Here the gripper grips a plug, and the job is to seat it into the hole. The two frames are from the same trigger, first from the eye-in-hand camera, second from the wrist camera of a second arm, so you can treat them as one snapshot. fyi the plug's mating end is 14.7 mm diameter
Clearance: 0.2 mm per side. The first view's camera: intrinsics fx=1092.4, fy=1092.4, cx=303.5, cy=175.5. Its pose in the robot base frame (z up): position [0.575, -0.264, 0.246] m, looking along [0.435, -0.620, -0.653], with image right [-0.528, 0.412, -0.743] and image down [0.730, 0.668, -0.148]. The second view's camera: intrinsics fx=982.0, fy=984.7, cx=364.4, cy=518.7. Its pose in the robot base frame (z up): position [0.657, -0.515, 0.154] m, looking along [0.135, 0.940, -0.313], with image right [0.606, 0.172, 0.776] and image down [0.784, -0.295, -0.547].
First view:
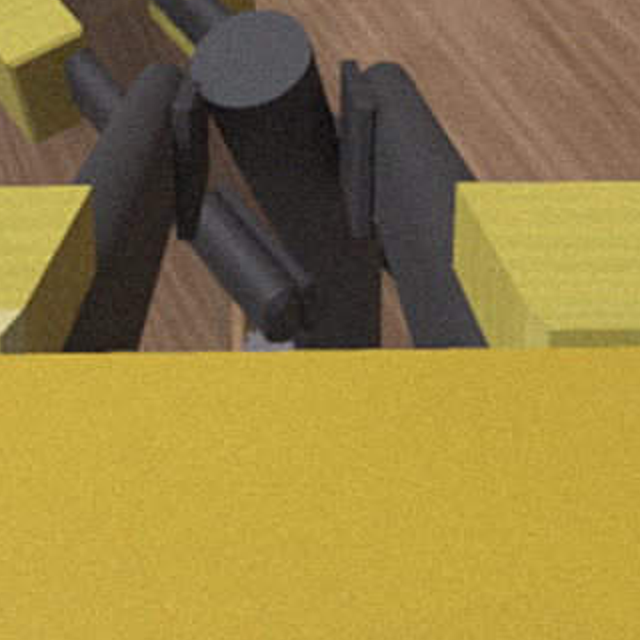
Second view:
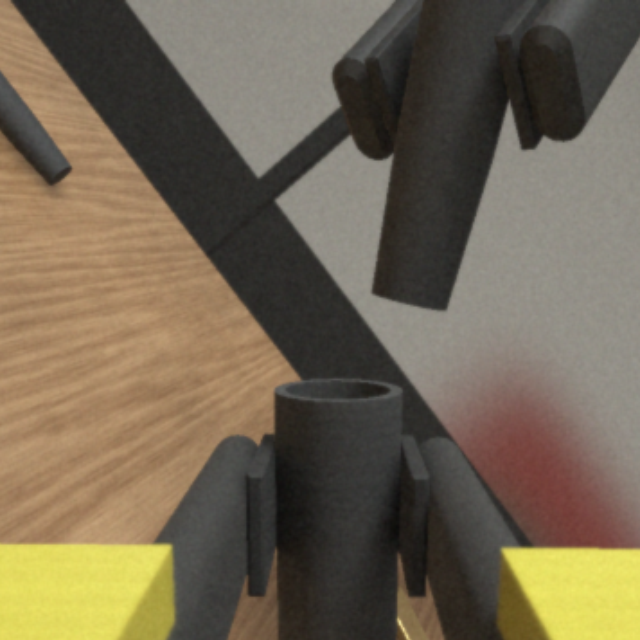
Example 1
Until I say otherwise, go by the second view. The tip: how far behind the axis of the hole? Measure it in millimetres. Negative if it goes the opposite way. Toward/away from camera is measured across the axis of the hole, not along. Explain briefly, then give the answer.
The second view: tip at [408, 301], hole at [338, 389]
The first view: tip at [324, 239], hole at [330, 201]
Let g be the gap along the axis, d the offset away from the second view's camera, and s the offset to the right in the second view
s ≈ 10.3 mm
In the second view it looks 13.4 mm out along the axis: 0.98 g + 0.17 d - 0.01 s = 13.4
In the first view it looks -6.0 mm out along the axis: 0.65 g - 0.65 d - 0.41 s = -6.0
Solving: g = 11.3 mm, d = 14.1 mm
Answer: 14.1
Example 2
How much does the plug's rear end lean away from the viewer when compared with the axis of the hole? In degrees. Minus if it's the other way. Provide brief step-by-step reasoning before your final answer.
If it were straight, the plug would be seen about 85° from end-on
It's seen about 86° from end-on
Its rear end leans 86 - 85 = 1° away from the viewer, so its tip points toward the viewer
Answer: 1
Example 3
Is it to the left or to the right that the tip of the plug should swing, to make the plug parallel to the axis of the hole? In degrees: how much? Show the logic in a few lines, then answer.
Tip at [408, 301]
30 mm back along its center line: [457, 94]
If it were straight, that would be at [413, 89]
The difference has a component of 43.4 px to the right
At about 6.93 px/mm, that's 43.4 / 6.93 = 6.3 mm
Its rear end leans asin(6.3 / 30) = 12° that way, so its tip points to the left
Answer: right, 12°
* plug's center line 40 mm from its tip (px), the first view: [260, 82]
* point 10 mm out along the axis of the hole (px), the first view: [328, 162]
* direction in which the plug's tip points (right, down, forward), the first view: [0.22, 0.55, 0.80]
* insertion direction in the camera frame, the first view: [0.05, 0.66, 0.75]
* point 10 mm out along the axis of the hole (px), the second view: [338, 318]
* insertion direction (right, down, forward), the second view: [-0.01, 0.95, 0.30]
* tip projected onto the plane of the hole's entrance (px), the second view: [407, 374]
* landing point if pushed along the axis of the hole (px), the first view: [326, 281]
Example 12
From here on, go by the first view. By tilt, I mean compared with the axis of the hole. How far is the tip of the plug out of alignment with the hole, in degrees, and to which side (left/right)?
10 degrees, right
